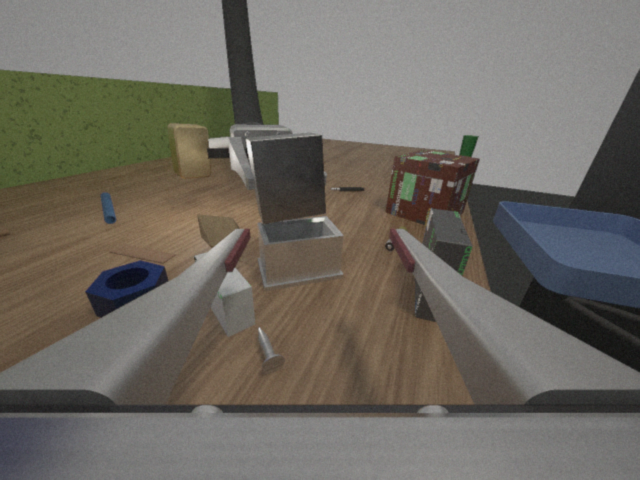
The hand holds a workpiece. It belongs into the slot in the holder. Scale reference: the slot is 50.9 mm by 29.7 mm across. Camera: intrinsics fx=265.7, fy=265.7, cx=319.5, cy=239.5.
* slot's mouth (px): (299, 228)
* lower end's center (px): (291, 213)
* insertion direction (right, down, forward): [-0.04, 0.88, 0.47]
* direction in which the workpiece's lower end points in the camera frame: [0.06, 0.90, 0.43]
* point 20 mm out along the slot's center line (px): (299, 204)
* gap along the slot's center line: 10.4 mm
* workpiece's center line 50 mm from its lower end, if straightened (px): (290, 147)
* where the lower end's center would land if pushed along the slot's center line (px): (291, 225)
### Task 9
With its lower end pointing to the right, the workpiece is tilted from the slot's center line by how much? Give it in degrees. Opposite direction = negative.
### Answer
+5.4
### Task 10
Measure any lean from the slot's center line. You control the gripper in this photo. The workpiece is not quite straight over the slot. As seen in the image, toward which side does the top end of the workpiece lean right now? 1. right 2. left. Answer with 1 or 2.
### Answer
2
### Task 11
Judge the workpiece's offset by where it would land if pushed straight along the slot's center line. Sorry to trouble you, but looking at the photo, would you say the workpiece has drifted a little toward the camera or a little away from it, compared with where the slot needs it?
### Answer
away
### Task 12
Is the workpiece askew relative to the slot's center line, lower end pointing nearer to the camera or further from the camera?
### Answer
nearer
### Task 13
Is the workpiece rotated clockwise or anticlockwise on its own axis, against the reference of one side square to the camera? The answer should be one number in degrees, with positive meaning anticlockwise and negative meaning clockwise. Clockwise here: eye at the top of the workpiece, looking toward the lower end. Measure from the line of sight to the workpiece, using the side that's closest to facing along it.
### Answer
+11.0
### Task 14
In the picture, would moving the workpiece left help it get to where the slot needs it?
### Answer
No
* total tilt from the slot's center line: 5.9°
